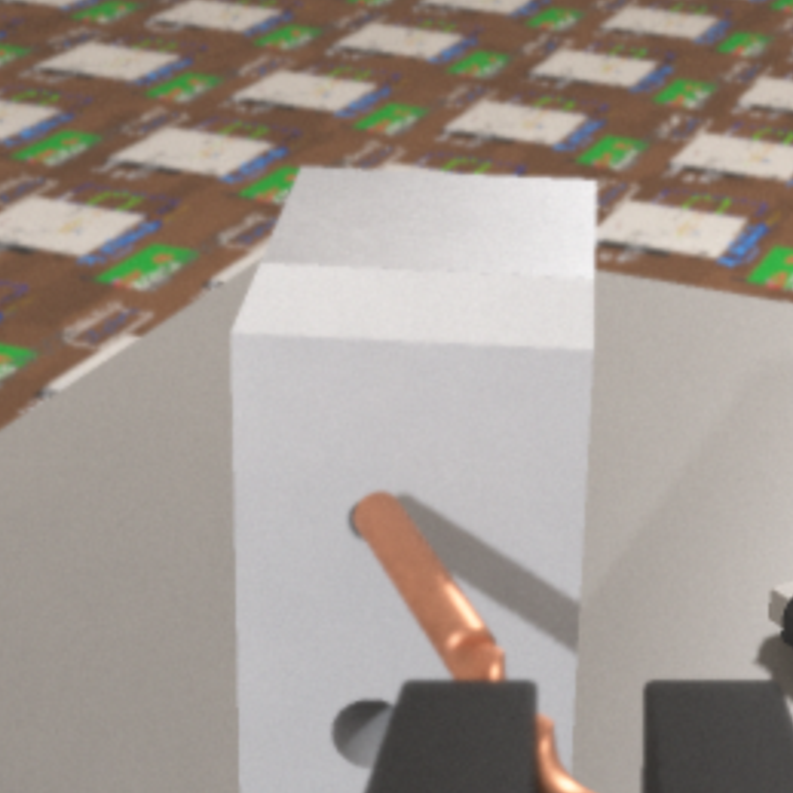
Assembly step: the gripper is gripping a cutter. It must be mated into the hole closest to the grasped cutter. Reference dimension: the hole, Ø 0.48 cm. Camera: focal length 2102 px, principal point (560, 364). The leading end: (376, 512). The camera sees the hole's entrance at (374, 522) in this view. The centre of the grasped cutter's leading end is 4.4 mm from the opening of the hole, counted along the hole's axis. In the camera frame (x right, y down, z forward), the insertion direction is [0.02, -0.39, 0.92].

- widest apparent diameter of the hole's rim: 51 px
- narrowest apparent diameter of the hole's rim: 45 px
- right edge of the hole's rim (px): (399, 527)
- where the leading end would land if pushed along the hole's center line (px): (381, 490)
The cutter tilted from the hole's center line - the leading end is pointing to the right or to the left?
left
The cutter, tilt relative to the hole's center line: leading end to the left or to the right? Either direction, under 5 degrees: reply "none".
left
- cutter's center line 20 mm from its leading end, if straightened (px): (353, 621)
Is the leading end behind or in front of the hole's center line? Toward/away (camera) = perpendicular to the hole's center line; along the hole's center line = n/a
in front
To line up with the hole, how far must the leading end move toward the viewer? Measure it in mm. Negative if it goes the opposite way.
-3
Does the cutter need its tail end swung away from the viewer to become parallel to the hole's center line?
yes
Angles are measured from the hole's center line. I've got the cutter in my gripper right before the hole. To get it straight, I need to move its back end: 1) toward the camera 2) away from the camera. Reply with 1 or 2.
2
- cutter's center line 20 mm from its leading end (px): (441, 608)
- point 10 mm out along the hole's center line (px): (363, 573)
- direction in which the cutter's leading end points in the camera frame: [-0.35, -0.34, 0.87]
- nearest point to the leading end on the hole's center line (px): (370, 544)
